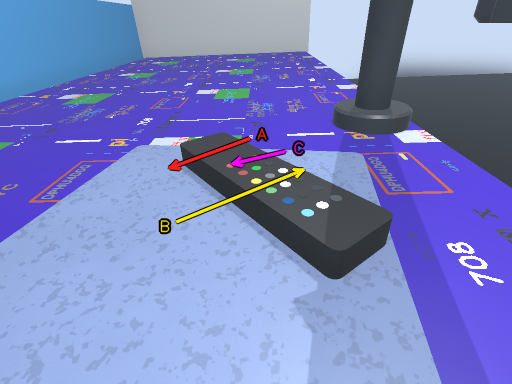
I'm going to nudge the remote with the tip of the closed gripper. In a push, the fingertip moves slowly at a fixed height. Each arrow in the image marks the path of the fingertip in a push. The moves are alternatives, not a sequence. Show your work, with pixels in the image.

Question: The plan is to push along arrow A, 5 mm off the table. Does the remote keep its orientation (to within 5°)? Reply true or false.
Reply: Center of mass: (260, 181)
Path: (249, 138) to (170, 167)
Looking along the push, its line passes 83 mm right of the center of mass.
Pushing on the right turns it counterclockwise.
Answer: false

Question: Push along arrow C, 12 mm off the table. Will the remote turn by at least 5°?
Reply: Center of mass: (260, 181)
Path: (284, 151) to (233, 163)
Looking along the push, its line passes 34 mm right of the center of mass.
Pushing on the right turns it counterclockwise.
Answer: Yes.
